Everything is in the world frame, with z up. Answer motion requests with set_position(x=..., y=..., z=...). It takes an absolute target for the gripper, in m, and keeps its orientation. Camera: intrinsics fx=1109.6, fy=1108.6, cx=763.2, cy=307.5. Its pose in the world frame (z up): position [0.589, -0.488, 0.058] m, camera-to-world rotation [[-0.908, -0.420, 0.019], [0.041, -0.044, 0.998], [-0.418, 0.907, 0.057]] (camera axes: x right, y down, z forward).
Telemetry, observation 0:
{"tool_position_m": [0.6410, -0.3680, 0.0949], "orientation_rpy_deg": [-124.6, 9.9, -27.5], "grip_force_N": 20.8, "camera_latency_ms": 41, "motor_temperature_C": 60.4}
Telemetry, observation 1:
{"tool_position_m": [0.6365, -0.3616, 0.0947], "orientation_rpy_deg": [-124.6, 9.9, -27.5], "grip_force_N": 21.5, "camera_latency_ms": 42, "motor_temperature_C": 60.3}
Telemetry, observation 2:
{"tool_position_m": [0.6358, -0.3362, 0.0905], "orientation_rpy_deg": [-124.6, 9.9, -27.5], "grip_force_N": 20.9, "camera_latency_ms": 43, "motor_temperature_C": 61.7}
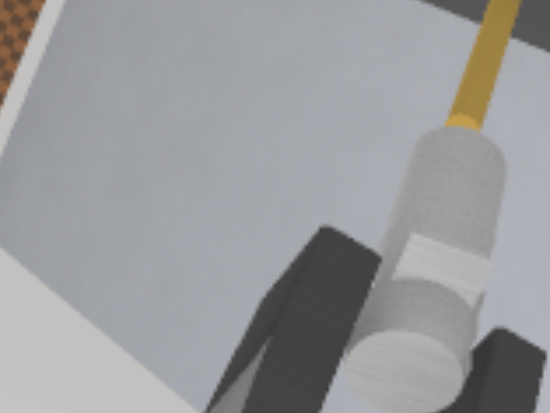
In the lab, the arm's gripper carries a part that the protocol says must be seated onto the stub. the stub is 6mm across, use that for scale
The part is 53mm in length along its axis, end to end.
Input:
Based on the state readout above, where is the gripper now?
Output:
[0.6358, -0.3362, 0.0905]

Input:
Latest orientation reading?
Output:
[-124.6, 9.9, -27.5]

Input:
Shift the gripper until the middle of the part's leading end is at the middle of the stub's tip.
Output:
set_position(x=0.6403, y=-0.3286, z=0.0847)

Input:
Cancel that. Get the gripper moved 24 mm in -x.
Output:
set_position(x=0.6118, y=-0.3362, z=0.0905)
